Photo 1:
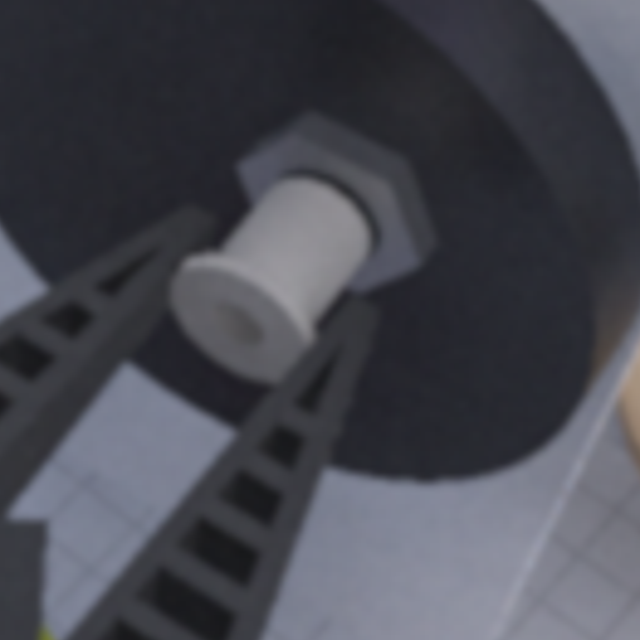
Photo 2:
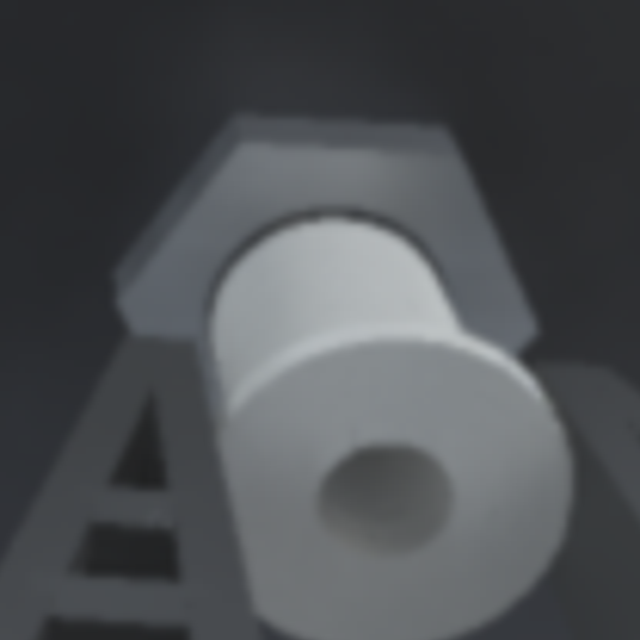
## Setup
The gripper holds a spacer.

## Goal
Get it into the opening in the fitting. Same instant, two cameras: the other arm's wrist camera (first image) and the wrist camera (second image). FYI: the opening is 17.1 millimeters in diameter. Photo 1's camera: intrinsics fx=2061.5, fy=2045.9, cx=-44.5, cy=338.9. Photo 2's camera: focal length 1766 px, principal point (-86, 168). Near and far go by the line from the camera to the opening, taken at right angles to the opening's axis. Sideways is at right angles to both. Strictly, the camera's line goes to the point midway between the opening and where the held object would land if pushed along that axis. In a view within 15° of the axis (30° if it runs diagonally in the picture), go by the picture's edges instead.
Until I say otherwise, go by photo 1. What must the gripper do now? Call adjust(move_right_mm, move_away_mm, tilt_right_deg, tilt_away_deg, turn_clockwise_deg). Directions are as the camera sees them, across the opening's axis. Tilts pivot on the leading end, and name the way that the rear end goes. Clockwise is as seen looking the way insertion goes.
adjust(0.3, 0.2, -1, 0, 0)
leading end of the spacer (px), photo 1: (318, 222)
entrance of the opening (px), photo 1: (326, 215)
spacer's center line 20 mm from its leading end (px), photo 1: (244, 317)
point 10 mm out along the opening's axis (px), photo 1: (289, 261)
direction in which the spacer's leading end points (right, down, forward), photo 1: [0.58, -0.68, 0.45]
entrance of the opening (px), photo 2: (326, 317)
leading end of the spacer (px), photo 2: (327, 325)
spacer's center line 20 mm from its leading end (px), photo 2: (380, 486)
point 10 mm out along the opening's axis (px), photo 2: (348, 389)
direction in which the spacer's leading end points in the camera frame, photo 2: [0.06, -0.40, 0.92]
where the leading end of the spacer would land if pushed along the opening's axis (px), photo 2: (323, 312)
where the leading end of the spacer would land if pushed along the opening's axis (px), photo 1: (325, 213)
